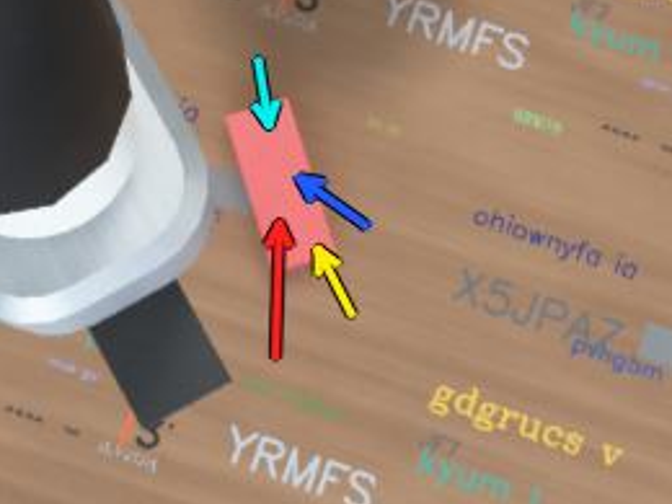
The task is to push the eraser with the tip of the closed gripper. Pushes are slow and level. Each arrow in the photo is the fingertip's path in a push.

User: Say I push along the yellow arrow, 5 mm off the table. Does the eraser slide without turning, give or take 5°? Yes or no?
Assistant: Yes
